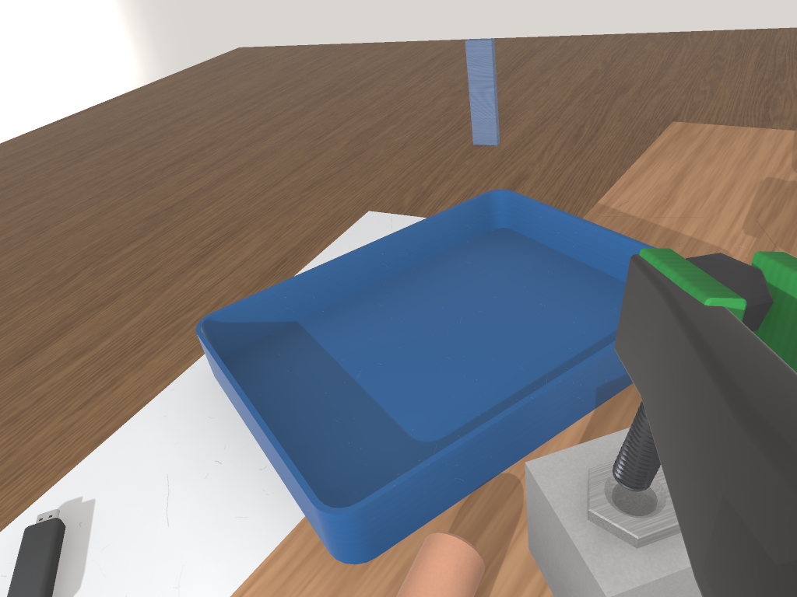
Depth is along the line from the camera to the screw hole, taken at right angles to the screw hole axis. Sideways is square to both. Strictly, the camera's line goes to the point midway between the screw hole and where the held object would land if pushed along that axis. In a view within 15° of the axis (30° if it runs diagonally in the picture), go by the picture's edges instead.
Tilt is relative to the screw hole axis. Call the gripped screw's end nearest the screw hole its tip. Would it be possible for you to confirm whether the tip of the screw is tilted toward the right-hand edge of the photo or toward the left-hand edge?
It is tilted toward the left-hand edge.

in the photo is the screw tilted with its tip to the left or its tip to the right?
left

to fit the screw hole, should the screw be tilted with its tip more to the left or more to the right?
right

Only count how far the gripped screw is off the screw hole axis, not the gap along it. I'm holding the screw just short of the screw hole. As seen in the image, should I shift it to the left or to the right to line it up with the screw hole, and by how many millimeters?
To the right, 1.3 mm

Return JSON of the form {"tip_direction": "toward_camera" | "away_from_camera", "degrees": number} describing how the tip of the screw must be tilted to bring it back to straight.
{"tip_direction": "toward_camera", "degrees": 2}

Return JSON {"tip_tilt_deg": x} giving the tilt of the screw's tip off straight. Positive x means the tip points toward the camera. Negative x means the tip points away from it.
{"tip_tilt_deg": -2}

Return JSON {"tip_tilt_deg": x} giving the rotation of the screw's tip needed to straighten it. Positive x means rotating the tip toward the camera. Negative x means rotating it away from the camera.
{"tip_tilt_deg": 2}
